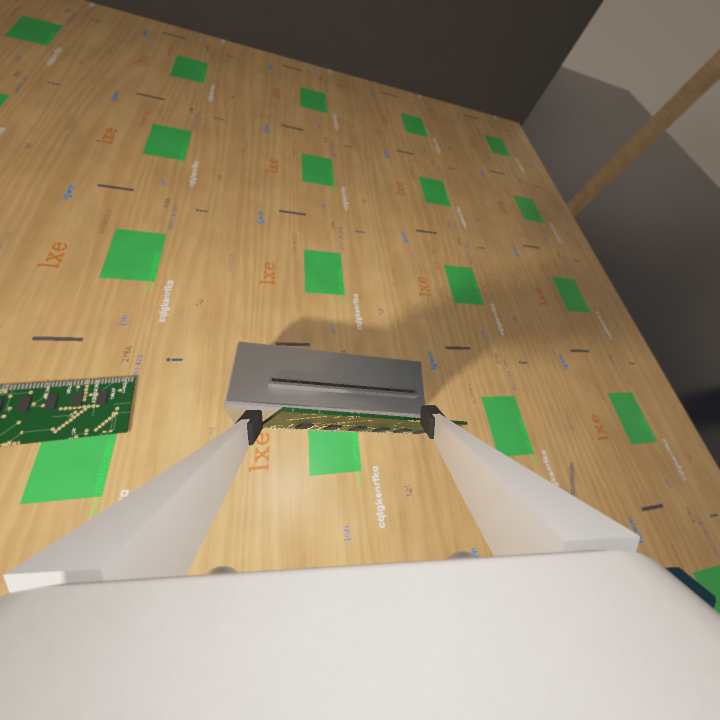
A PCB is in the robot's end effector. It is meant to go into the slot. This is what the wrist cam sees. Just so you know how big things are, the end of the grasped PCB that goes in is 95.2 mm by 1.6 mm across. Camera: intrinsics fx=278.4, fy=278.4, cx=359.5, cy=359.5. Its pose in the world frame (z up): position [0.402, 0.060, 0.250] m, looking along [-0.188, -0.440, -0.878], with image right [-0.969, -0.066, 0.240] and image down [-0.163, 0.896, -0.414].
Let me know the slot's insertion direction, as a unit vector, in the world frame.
[0.00, 0.00, -1.00]

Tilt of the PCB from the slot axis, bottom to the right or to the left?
Left

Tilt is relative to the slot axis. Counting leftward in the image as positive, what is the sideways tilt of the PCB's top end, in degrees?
-16°

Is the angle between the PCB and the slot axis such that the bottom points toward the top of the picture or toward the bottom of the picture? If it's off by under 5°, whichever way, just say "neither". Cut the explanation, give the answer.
neither

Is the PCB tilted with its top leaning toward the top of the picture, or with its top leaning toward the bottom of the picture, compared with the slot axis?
Down

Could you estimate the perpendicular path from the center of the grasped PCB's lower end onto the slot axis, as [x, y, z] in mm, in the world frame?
[-0.3, -31.4, 0.0]

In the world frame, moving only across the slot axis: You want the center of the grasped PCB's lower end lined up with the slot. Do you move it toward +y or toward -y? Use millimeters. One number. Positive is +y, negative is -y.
-31

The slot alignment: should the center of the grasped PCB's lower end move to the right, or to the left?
Right

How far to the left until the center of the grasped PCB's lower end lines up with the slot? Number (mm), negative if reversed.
-2

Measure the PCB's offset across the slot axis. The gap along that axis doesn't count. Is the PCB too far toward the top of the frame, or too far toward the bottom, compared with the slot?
Too far toward the bottom

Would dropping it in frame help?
No
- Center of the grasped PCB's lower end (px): [348, 430]
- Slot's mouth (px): [348, 386]
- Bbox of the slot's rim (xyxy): [274, 378, 414, 393]
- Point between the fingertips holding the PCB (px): [342, 416]
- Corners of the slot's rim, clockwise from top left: [275, 378], [413, 390], [414, 393], [274, 381]
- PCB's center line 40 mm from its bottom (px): [390, 417]
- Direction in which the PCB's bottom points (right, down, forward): [-0.50, 0.34, 0.80]
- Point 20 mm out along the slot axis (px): [355, 374]
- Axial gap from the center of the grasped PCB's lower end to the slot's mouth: 15 mm
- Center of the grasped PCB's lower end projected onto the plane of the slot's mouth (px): [343, 435]
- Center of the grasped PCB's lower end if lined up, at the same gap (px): [353, 377]
